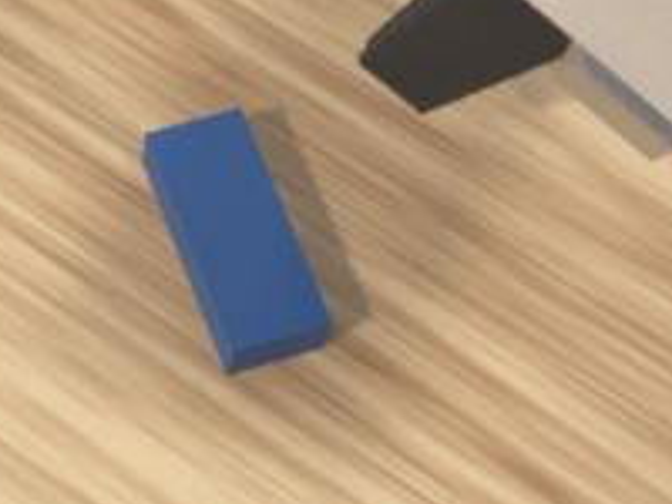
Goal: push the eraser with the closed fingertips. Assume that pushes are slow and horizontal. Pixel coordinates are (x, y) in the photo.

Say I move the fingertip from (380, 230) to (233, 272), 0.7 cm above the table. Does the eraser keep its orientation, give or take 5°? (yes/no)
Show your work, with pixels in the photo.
In the photo, it goes mostly left.
The center of mass is at (233, 239).
The push's line passes below the center of mass.
Pushing left, below the center of mass, turns it clockwise.
Answer: no
